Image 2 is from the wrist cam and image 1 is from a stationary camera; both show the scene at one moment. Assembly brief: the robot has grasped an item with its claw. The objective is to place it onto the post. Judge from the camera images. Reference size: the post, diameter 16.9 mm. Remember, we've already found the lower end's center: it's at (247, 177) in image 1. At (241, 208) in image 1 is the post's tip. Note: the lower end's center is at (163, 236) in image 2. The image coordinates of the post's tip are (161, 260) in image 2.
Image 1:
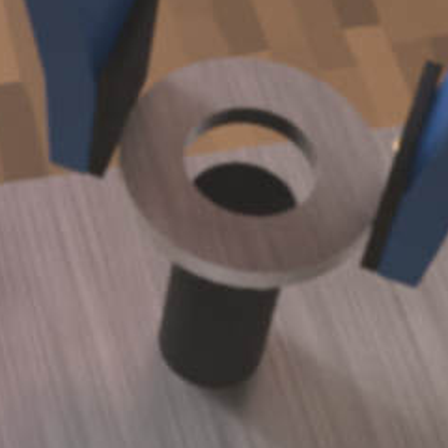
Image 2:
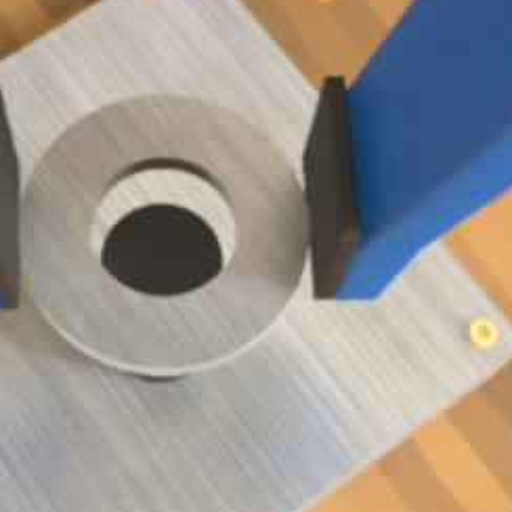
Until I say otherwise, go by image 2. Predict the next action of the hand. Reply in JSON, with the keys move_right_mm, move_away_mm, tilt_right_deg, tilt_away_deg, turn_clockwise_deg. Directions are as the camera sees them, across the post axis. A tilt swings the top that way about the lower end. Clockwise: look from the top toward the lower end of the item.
{"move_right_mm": -0.1, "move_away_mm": -0.5, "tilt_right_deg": 0, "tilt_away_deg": 0, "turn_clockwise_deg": 0}
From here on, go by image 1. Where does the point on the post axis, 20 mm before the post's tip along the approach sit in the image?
(260, 126)
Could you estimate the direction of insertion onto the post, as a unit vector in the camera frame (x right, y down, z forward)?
[-0.02, 0.66, 0.75]
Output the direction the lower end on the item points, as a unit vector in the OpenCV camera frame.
[-0.02, 0.66, 0.75]
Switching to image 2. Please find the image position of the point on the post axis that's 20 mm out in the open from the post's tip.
(163, 207)
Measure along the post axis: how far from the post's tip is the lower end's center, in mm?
8 mm
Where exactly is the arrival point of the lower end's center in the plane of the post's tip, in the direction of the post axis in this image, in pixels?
(162, 257)
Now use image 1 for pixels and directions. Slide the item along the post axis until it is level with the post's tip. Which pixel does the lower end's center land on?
(239, 210)
